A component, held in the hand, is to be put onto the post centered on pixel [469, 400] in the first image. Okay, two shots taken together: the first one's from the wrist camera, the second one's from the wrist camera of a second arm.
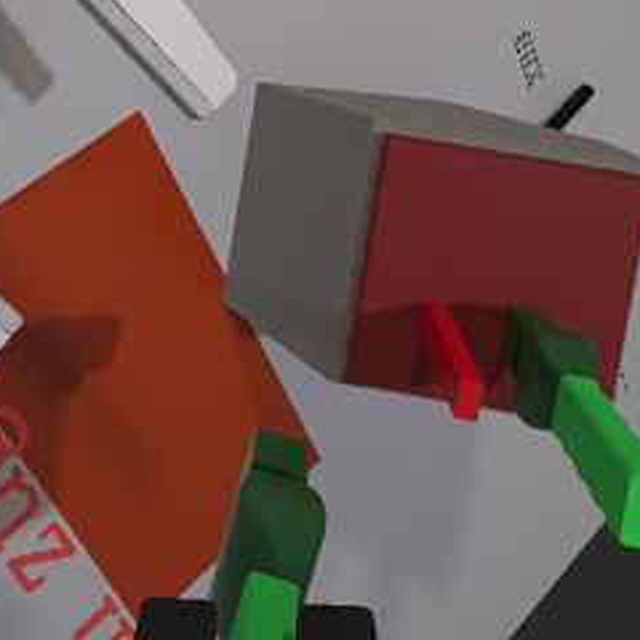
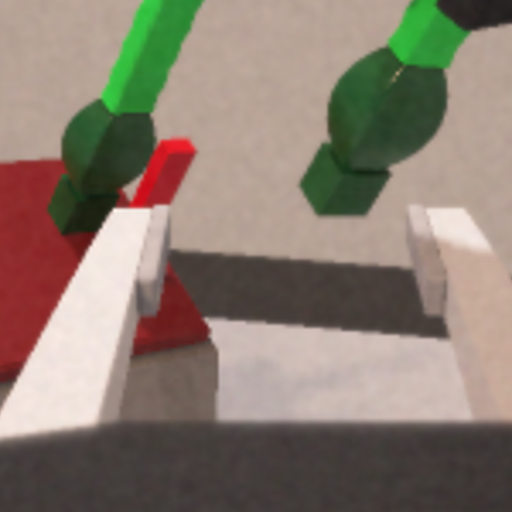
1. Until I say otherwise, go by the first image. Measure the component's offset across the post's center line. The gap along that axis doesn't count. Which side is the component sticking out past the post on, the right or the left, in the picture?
left
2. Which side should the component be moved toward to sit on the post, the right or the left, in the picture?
right
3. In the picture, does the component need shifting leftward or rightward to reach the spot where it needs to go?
It needs shifting rightward.
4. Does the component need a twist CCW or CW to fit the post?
It needs a 7° twist CCW.
